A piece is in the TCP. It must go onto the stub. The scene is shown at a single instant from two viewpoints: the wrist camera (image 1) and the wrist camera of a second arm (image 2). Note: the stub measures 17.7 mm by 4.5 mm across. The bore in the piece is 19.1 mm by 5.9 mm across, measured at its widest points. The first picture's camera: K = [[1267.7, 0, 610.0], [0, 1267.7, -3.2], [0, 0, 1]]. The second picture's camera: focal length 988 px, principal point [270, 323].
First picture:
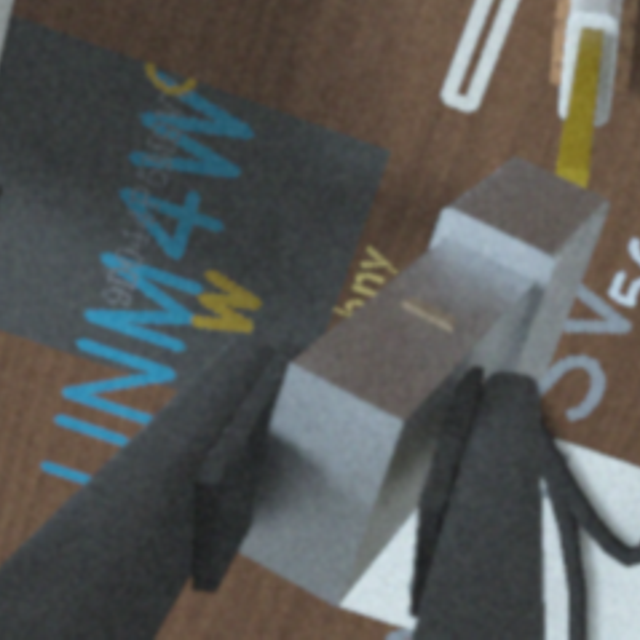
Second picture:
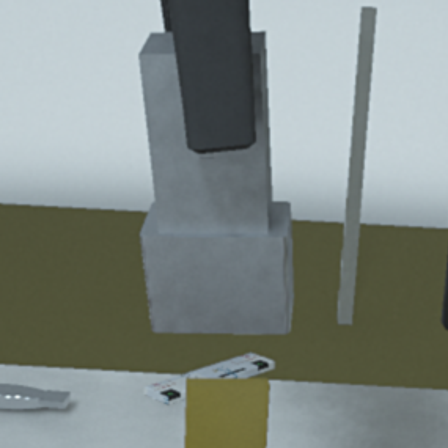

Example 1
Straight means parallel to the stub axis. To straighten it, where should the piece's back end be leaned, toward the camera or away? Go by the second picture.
It should be leaned away from the camera.
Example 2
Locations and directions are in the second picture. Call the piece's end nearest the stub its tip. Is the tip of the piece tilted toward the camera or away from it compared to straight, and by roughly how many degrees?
Away from the camera, 16°
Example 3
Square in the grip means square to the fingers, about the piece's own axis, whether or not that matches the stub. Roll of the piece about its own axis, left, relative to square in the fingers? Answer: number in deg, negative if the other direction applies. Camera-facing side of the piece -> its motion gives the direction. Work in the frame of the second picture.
14
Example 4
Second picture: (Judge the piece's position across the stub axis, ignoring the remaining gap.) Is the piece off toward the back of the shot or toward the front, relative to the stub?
Toward the front
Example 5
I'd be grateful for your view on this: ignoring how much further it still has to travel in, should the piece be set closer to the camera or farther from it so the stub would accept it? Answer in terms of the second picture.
farther
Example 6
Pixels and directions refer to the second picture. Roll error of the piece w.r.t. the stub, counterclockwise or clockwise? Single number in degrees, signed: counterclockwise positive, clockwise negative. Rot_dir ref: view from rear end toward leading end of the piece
-13
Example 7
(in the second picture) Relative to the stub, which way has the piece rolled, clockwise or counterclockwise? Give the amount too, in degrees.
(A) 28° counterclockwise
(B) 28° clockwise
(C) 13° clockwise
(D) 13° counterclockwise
C
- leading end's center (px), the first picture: [529, 267]
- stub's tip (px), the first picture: [566, 223]
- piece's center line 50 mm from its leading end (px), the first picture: [347, 453]
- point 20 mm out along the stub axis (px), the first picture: [556, 297]
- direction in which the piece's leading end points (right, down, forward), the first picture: [0.29, -0.15, 0.95]
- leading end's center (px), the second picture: [224, 314]
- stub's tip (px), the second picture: [227, 381]
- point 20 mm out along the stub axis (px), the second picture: [231, 291]
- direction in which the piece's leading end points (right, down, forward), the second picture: [0.04, 0.83, 0.56]
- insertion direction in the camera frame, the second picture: [-0.05, 0.95, 0.30]
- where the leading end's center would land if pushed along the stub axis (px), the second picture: [221, 388]
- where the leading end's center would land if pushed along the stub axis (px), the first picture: [540, 208]
